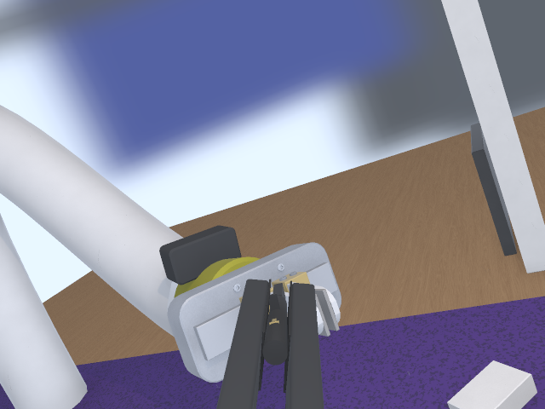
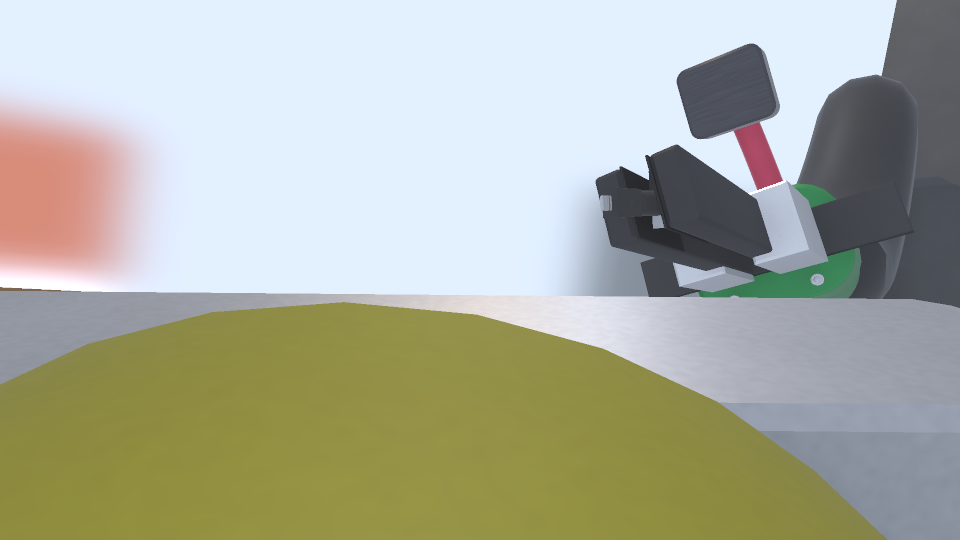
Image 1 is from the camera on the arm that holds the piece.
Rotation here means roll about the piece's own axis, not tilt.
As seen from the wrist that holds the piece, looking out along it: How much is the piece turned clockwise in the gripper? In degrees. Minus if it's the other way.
-17
